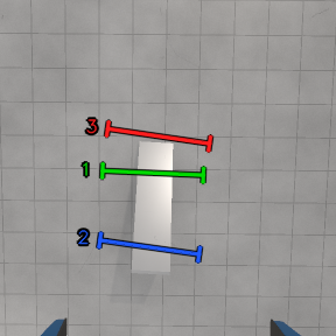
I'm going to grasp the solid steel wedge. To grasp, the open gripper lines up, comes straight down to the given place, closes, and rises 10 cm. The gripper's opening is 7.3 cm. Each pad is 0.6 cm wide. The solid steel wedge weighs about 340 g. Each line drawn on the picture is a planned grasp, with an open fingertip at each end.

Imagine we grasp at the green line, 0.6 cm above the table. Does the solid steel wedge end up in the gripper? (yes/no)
yes
